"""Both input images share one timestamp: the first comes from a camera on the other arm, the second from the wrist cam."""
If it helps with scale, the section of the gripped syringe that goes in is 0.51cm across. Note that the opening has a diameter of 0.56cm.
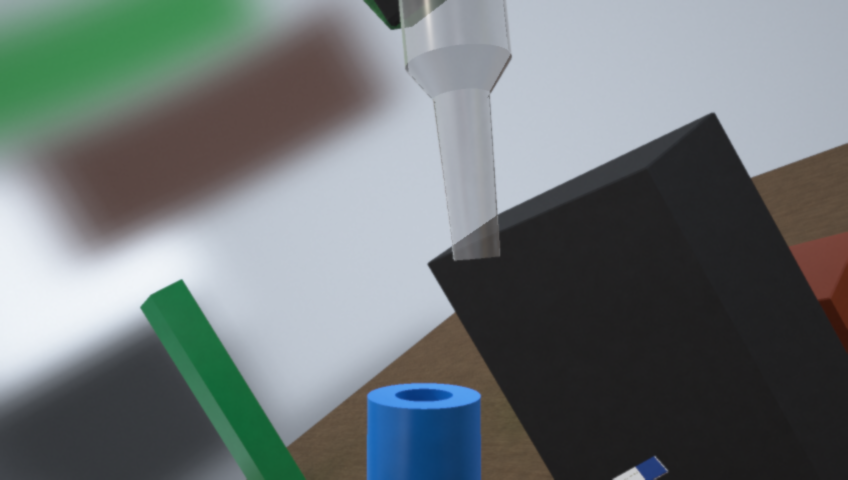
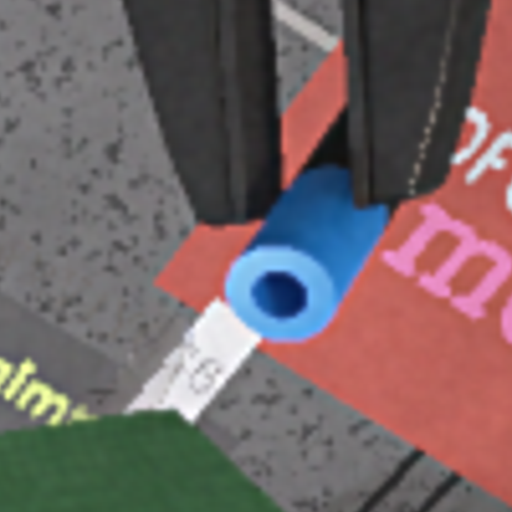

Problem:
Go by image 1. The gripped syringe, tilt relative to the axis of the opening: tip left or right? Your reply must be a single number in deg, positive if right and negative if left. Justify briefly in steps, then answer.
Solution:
Tip at [476, 258]
20 mm back along its center line: [455, 36]
If it were straight, that would be at [475, 37]
The difference has a component of 20.5 px left
At about 11.13 px/mm, that's 20.5 / 11.13 = 1.8 mm
Its rear end leans asin(1.8 / 20) = 5° that way, so its tip points right
Answer: 5

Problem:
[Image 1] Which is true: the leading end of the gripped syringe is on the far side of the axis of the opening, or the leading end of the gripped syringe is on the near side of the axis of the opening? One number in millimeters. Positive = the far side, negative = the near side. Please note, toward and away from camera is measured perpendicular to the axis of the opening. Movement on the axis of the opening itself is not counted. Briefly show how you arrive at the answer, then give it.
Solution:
Image 1: tip at [476, 258], opening at [424, 394]
Image 2: tip at [172, 332], opening at [279, 295]
Let g be the gap along the axis, d the offset away from image 1's camera, and s the offset to the right in image 1
s ≈ 4.9 mm
In image 1 it looks 11.7 mm out along the axis: 0.98 g + 0.21 d - 0.01 s = 11.7
In image 2 it looks -6.6 mm across the axis (right is positive): 0.62 d - 0.78 s = -6.6
Solving: g = 12.9 mm, d = -4.5 mm
Answer: -4.5

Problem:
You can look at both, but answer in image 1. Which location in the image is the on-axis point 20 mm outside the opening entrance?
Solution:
[424, 187]

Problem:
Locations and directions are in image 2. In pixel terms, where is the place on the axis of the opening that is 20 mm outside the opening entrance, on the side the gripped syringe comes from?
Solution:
[203, 412]

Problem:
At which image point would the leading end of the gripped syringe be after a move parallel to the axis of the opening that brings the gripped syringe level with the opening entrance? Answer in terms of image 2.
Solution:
[222, 259]

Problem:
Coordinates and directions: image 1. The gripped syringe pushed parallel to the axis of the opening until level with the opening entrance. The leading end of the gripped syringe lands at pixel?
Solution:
[477, 406]
